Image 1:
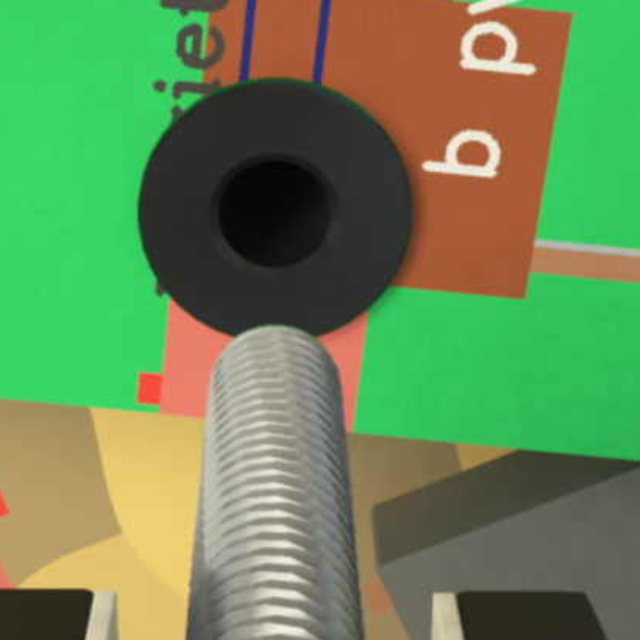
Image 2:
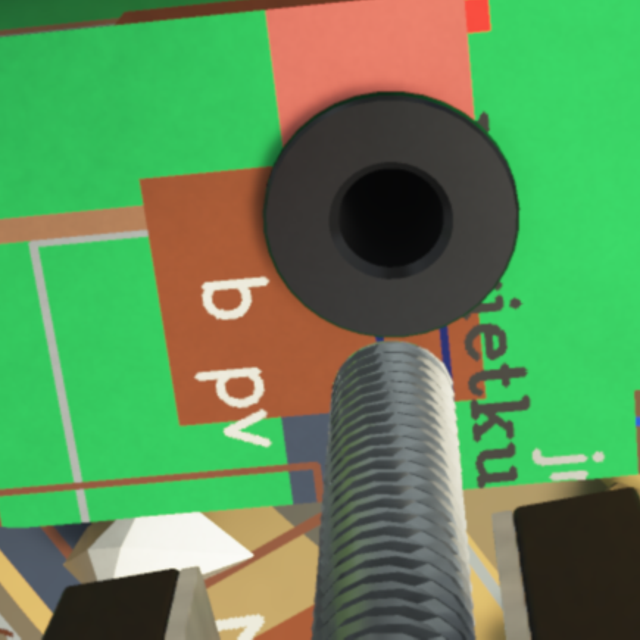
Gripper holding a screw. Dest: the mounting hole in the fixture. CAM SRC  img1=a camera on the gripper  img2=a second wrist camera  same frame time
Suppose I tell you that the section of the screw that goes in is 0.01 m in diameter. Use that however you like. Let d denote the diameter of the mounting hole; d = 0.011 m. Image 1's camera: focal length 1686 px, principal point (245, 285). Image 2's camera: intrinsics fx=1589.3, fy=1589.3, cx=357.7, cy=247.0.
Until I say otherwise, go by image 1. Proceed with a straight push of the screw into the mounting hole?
Yes. It's lined up and straight, so push it straight in.
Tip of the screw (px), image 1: (275, 383)
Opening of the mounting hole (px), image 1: (274, 217)
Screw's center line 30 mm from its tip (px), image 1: (274, 592)
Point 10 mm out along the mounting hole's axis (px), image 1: (274, 251)
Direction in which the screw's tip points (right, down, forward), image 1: [0.02, -0.35, 0.94]
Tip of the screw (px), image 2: (392, 393)
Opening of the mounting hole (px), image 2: (391, 221)
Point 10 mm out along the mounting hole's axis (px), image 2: (391, 255)
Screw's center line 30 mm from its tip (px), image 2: (393, 603)
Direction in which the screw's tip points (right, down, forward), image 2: [0.02, -0.35, 0.94]
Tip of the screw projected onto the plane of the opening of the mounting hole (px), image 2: (390, 223)
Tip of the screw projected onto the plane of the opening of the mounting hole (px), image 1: (275, 215)

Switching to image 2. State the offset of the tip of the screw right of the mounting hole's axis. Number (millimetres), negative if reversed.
0.0
